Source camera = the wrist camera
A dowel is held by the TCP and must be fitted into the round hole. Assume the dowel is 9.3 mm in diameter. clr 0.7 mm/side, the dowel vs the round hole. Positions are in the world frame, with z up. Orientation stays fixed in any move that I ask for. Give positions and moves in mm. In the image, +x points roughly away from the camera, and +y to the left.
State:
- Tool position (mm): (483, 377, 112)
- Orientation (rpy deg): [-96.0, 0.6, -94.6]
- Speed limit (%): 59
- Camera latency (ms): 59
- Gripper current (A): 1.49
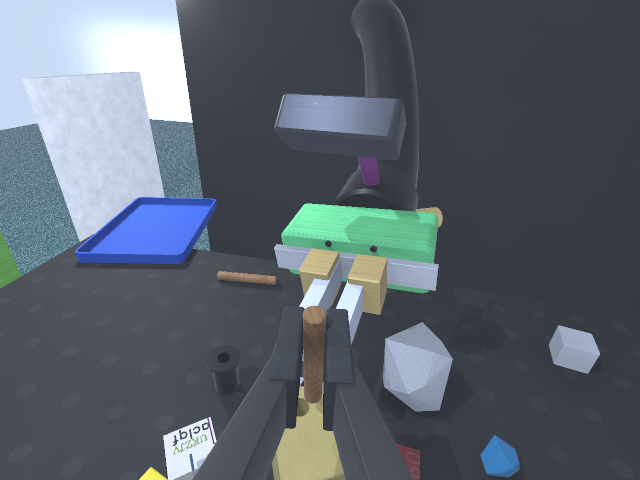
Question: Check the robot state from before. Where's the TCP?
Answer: (483, 377, 112)

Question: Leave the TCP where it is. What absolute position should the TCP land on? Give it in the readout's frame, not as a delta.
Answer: (483, 377, 112)
